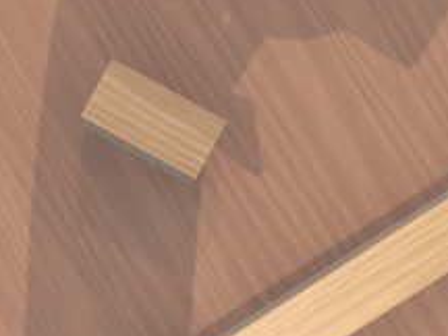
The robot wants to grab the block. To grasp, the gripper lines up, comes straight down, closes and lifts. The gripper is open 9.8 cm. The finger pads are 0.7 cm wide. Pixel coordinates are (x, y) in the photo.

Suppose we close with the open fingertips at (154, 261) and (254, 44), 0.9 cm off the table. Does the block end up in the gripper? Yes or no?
Yes
